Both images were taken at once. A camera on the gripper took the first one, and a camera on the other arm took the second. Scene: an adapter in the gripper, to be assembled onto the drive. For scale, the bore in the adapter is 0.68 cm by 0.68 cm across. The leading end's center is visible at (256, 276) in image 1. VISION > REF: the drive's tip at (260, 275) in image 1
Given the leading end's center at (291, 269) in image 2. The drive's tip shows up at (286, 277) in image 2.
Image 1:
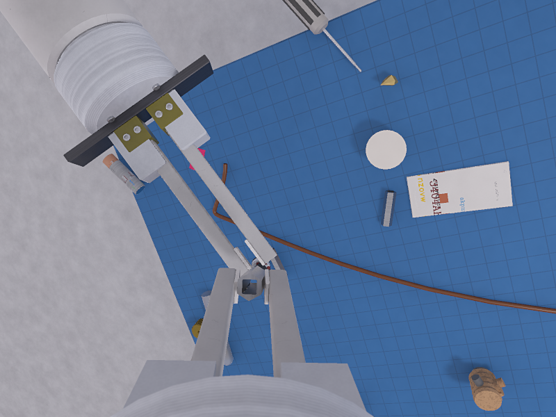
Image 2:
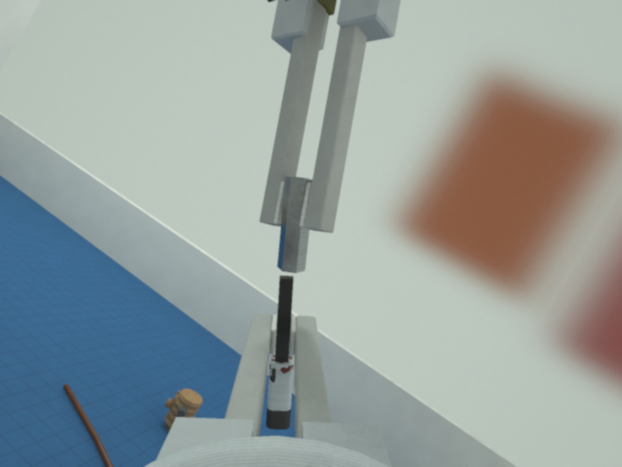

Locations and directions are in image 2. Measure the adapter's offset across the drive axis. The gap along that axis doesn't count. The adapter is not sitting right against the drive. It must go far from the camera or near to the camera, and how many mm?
Far from the camera, by 1.2 mm.
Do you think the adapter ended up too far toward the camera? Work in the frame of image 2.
Yes
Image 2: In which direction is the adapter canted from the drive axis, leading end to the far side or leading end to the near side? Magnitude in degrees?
far side, 4°
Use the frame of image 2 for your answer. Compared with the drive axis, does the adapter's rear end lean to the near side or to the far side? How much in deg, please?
near side, 4°
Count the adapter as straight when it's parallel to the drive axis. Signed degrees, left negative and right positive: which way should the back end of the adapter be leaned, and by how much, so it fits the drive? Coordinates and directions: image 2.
-2°
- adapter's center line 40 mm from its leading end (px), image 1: (249, 286)
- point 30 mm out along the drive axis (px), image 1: (260, 283)
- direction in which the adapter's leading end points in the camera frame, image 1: [0.03, 0.07, 1.00]
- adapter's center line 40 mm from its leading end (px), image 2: (299, 180)
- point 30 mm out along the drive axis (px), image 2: (290, 211)
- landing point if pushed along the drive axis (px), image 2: (290, 277)
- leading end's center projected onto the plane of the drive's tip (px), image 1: (256, 275)
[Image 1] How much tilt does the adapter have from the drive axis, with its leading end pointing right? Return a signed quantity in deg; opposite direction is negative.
4
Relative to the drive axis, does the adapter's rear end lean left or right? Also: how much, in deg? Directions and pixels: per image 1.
left, 4°
